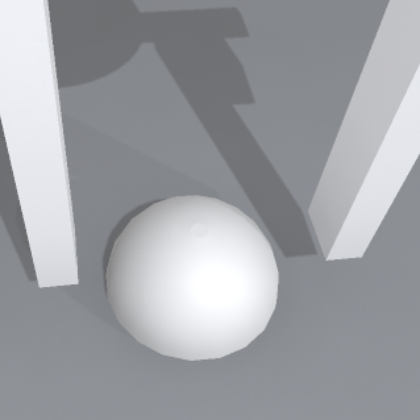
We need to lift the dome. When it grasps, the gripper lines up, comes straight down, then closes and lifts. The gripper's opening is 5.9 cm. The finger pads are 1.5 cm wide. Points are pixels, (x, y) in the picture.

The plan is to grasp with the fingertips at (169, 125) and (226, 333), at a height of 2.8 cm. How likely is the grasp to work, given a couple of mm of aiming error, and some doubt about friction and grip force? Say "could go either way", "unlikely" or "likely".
unlikely
